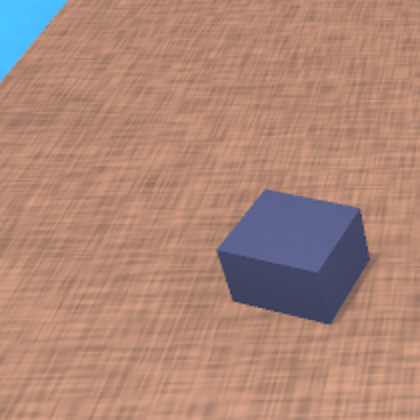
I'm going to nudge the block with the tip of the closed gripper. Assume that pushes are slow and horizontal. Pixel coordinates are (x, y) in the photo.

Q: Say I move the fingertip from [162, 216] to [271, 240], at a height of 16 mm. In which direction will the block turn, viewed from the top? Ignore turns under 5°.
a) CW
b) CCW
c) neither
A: c
